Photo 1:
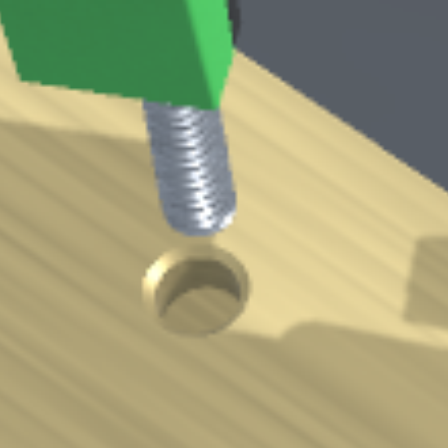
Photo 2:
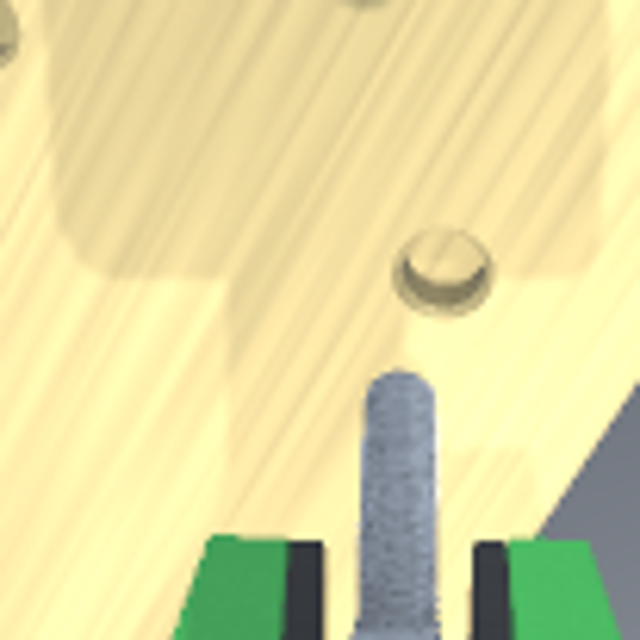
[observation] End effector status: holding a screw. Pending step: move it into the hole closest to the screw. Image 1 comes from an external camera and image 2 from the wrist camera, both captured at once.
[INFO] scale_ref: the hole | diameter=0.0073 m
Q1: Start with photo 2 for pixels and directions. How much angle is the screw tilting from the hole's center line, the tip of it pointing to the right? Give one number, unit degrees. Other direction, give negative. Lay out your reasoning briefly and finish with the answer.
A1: Tip at (400,400)
30 mm back along its center line: (397,606)
If it were straight, that would be at (371,602)
The difference has a component of 26.2 px to the right
At about 14.34 px/mm, that's 26.2 / 14.34 = 1.8 mm
Its tail end leans asin(1.8 / 30) = 3° that way, so its tip points to the left
Answer: -3
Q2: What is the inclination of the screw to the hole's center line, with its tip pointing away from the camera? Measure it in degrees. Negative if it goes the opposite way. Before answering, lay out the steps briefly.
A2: Tip at (400,400)
30 mm back along its center line: (397,606)
If it were straight, that would be at (371,602)
The difference has a component of 0.6 px further from the camera
At about 12.03 px/mm, that's 0.6 / 12.03 = 0.0 mm
Its tail end leans asin(0.0 / 30) = 0° that way
Answer: 0
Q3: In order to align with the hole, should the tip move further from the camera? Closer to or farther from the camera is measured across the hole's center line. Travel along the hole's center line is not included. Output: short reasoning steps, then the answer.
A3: Photo 2: tip at (400,400), hole at (443,273)
Photo 1: tip at (200,208), hole at (196,290)
Let g be the gap along the axis, d the offset away from photo 2's camera, and s the offset to the right in photo 2
s ≈ -2.2 mm
In photo 2 it looks 10.6 mm out along the axis: 0.42 g + 0.91 d + 0.01 s = 10.6
In photo 1 it looks 6.1 mm out along the axis: 0.53 g - 0.44 d + 0.73 s = 6.1
Solving: g = 17.5 mm, d = 3.6 mm
Answer: No
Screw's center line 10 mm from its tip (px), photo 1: (186,132)
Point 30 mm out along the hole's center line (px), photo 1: (145,87)
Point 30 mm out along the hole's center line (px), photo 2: (423,441)
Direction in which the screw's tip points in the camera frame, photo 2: [-0.01, -0.48, 0.88]
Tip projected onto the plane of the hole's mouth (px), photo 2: (413,306)
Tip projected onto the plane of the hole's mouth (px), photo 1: (227,322)
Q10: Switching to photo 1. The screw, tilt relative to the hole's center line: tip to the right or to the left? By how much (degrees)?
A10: 2 degrees left
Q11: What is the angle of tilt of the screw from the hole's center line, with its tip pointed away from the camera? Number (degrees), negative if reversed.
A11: -3
